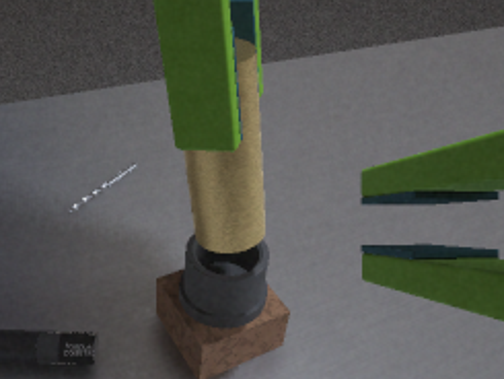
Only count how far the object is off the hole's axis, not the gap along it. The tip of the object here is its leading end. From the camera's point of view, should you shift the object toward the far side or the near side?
The far side

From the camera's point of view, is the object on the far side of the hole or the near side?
The near side

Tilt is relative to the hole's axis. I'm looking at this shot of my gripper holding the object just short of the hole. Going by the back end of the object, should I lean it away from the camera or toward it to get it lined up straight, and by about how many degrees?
Toward the camera, 4°

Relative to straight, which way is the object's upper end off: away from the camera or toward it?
Its upper end is off away from the camera.

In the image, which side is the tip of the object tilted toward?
Right

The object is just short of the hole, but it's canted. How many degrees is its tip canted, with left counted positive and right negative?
-10°
